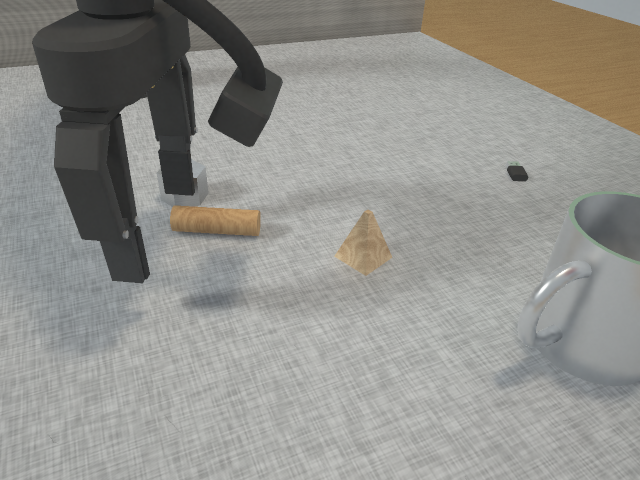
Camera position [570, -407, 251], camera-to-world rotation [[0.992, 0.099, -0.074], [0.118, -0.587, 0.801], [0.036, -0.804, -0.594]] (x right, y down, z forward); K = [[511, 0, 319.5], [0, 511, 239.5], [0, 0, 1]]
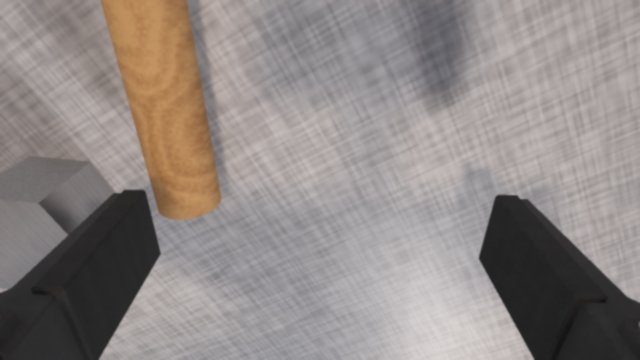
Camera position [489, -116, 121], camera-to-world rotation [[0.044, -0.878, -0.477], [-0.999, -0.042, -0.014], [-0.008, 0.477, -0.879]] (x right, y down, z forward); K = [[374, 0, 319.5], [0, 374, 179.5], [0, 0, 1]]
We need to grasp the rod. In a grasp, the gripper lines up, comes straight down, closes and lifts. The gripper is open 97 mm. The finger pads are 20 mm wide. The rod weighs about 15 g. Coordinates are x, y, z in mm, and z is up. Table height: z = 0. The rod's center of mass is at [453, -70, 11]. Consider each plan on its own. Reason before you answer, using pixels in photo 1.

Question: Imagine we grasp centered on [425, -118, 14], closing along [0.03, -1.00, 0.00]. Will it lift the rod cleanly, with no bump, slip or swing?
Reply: Open fingertips: [137, 292] and [181, 213]
Their height above the table: 14 mm
Way in: a finger hits the rod at [193, 207].
Answer: No

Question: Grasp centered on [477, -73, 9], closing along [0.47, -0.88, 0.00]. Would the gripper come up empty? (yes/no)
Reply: Open fingertips: [231, 197] and [260, 262]
Their height above the table: 9 mm
Way in: clear.
The fingers overlap it by 12 mm from their tips.
Width at the pads: 31 mm
Once gripped, the pads press on it head-on.
Weight: about 15 g
Center of mass: [216, 220], 22 mm horizontally from the middle of where it's gripped
The pads can hold that.
Answer: no

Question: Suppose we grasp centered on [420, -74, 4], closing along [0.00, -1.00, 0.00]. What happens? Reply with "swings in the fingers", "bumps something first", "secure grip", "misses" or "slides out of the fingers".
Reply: Open fingertips: [155, 262] and [195, 196]
Their height above the table: 4 mm
Way in: a finger hits the hexagonal solid steel block at [183, 168].
Answer: bumps something first

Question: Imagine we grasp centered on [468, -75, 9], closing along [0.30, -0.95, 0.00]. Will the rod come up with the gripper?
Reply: Open fingertips: [229, 195] and [235, 263]
Their height above the table: 9 mm
Way in: clear.
The fingers overlap it by 12 mm from their tips.
Width at the pads: 27 mm
Once gripped, the pads press on it head-on.
Weight: about 15 g
Center of mass: [216, 220], 13 mm horizontally from the middle of where it's gripped
The pads can hold that.
Answer: Yes.

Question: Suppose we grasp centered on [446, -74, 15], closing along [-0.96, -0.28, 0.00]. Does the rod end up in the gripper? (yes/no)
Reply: Open fingertips: [144, 222] and [266, 214]
Their height above the table: 15 mm
Way in: clear.
The fingers overlap it by 7 mm from their tips.
Width at the pads: 72 mm
Once gripped, the pads press on it about 5° from head-on.
Weight: about 15 g
Center of mass: [216, 220], 2 mm horizontally from the middle of where it's gripped
The pads can hold that.
Answer: yes
